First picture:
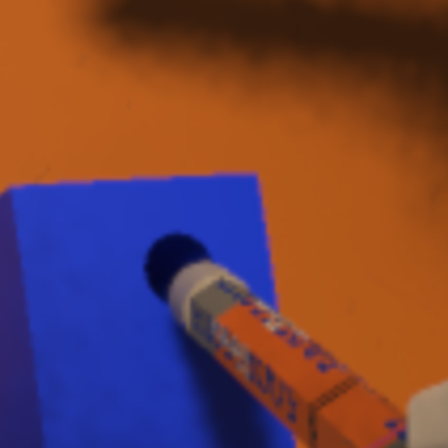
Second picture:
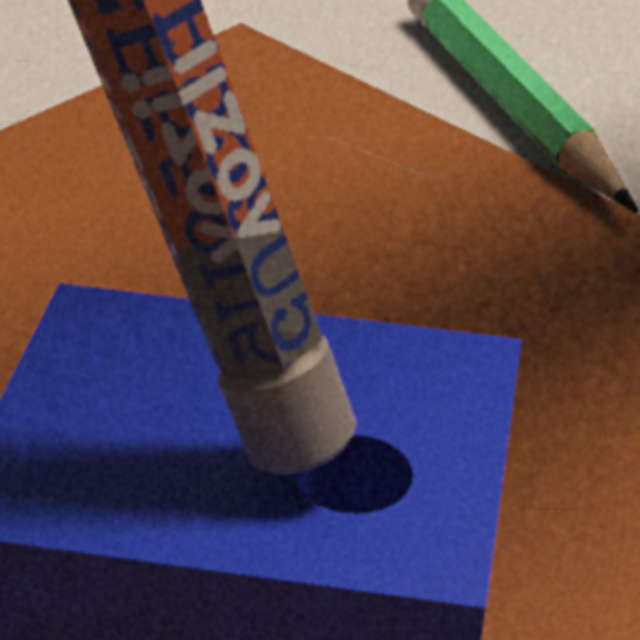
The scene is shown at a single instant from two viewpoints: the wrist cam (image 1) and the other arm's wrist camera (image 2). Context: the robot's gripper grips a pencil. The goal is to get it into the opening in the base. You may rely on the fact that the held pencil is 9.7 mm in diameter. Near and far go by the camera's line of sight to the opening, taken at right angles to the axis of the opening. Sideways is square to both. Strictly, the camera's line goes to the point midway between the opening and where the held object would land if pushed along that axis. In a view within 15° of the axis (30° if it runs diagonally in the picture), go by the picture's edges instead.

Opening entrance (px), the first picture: (180, 270)
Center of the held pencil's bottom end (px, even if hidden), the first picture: (201, 296)
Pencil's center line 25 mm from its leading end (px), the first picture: (257, 344)
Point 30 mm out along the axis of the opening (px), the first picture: (273, 228)
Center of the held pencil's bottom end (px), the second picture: (305, 449)
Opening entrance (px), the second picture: (354, 473)
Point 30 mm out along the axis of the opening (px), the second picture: (367, 167)
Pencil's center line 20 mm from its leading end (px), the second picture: (224, 235)
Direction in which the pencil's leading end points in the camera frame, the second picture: [0.30, 0.78, 0.54]
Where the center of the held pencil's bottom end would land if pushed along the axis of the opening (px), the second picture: (305, 476)
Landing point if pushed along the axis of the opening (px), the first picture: (192, 299)

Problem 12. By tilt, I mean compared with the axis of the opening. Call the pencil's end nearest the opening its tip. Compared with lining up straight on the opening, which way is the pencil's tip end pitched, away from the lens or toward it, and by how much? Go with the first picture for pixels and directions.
Away from the lens, 15.1°

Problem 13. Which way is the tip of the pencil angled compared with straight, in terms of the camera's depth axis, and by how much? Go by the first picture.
Away from the camera, 15.1°

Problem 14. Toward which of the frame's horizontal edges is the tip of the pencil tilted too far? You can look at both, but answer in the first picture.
Toward the top edge

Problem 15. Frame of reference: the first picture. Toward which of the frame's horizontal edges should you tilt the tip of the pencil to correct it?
Toward the bottom edge

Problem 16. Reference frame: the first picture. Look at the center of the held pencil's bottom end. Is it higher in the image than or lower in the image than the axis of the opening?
Lower

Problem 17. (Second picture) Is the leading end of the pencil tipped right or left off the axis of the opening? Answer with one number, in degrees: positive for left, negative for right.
-19.7

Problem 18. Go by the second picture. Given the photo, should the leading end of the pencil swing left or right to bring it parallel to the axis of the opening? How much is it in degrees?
19.7 degrees left
